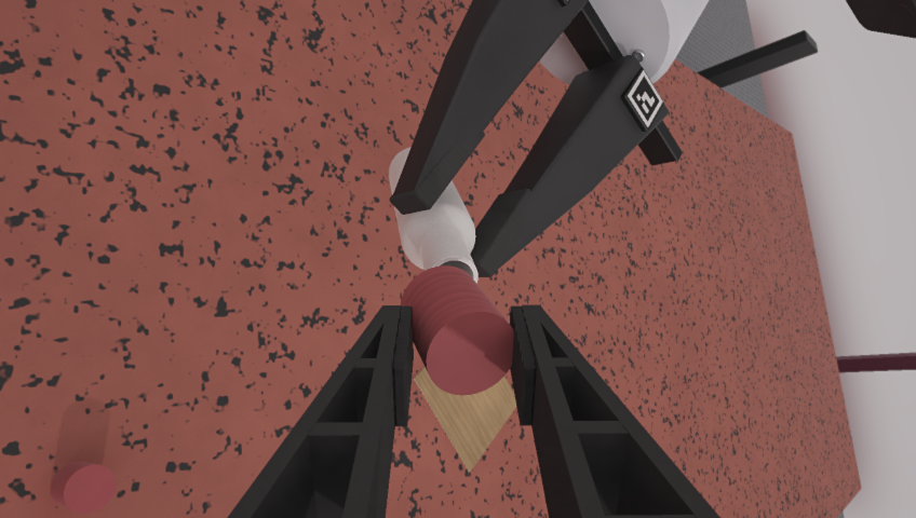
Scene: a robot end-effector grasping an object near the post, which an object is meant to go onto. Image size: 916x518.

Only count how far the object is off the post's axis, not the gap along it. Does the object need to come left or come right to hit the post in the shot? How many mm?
Right, 4.9 mm

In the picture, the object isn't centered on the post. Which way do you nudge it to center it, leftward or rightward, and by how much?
Rightward, 4.9 mm

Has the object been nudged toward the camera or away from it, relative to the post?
Toward it

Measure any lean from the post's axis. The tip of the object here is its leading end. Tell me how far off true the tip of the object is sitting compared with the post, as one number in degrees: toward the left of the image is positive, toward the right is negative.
9°

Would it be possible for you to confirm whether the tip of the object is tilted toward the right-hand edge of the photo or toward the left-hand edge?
It is tilted toward the left-hand edge.

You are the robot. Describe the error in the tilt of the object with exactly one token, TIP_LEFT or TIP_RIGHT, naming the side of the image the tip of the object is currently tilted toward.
TIP_LEFT
